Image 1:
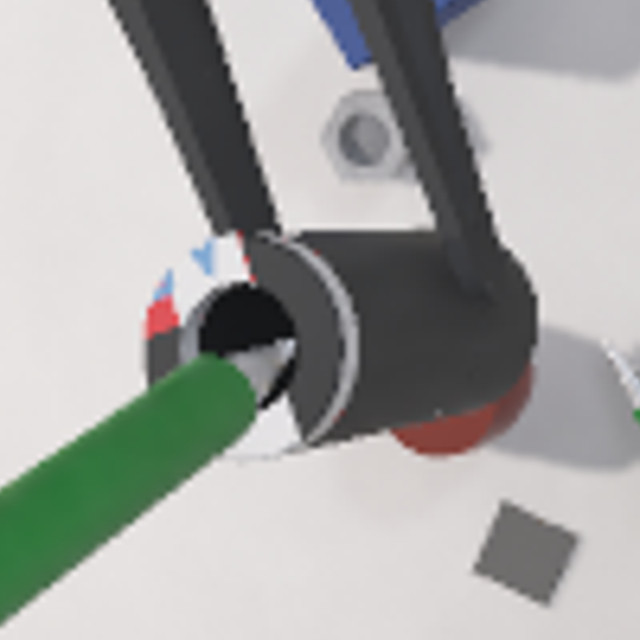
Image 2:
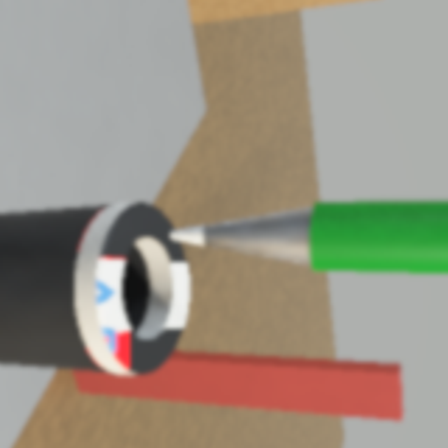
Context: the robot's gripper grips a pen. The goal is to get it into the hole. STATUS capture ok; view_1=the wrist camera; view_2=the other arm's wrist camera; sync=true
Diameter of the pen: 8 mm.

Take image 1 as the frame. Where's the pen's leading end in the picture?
(292, 344)
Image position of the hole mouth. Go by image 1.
(238, 349)
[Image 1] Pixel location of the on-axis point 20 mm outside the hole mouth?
(131, 363)
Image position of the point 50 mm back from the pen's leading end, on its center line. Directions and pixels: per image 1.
(20, 541)
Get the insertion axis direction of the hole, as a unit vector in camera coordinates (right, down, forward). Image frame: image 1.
[0.56, -0.19, 0.81]
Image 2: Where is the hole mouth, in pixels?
(148, 288)
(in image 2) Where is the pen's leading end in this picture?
(171, 235)
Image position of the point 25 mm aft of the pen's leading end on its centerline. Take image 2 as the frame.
(392, 236)
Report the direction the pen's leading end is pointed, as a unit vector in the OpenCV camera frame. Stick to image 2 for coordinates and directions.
[-0.89, -0.04, 0.46]
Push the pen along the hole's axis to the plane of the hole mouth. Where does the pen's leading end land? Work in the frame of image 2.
(154, 235)
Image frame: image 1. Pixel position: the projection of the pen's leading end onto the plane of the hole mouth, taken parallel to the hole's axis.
(303, 342)
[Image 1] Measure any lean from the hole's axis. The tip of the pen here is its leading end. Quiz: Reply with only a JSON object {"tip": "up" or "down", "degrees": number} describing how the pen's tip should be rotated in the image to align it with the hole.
{"tip": "down", "degrees": 13}
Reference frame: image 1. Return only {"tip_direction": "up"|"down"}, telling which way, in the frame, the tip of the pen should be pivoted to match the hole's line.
{"tip_direction": "down"}
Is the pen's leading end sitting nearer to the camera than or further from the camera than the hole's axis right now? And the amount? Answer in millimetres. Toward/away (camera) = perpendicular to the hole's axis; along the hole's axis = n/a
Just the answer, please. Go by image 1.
Nearer, 6.8 mm
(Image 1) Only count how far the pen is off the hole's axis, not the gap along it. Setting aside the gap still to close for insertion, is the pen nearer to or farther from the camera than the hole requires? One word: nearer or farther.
nearer
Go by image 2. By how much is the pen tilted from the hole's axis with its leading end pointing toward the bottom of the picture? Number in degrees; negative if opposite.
-3
